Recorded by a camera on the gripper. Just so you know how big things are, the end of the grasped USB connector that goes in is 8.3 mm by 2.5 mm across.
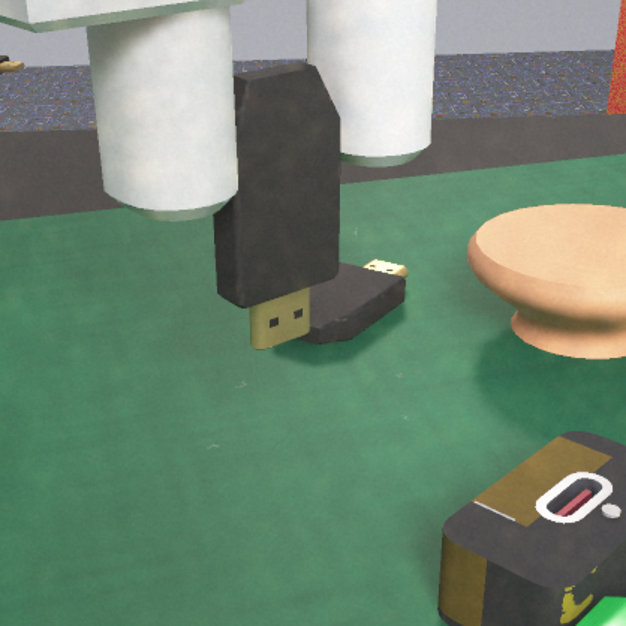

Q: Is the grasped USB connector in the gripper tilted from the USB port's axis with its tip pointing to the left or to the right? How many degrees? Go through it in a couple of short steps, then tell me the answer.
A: Tip at (280, 339)
30 mm back along its center line: (275, 89)
If it were straight, that would be at (273, 87)
The difference has a component of 3.1 px to the right
At about 9.26 px/mm, that's 3.1 / 9.26 = 0.3 mm
Its rear end leans asin(0.3 / 30) = 1° that way, so its tip points to the left
So: left, 1°

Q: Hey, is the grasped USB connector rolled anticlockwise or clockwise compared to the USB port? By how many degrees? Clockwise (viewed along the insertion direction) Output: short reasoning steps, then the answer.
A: Across its tip, its midline runs from (252, 349) to (306, 329)
Matched to the USB port, that would run from (256, 351) to (303, 327)
So it's rolled about 9° clockwise
So: clockwise, 9°

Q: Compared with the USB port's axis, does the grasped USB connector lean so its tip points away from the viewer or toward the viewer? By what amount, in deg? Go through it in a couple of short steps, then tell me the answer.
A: If it were straight, the grasped USB connector would be seen about 64° from end-on
It's seen about 62° from end-on
Its rear end leans 64 - 62 = 2° toward the viewer, so its tip points away from the viewer
So: away, 2°

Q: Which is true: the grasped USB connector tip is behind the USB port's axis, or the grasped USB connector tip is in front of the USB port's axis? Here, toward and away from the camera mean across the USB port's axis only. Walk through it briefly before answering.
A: Tip at (280, 339), USB port at (574, 497)
Gap along the axis ≈ 11.7 mm
Pushed straight in, it lands at (282, 422)
Its miss has a component of 58.2 px away from the viewer
Scale that way ≈ 4.53 px/mm
Offset = 58.2 / 4.53 = 12.8 mm
So: behind

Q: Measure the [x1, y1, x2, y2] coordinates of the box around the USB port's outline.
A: [546, 478, 601, 516]

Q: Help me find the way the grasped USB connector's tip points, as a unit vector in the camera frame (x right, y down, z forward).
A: [0.02, 0.86, 0.51]

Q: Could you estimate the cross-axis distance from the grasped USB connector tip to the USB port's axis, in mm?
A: 37.0 mm
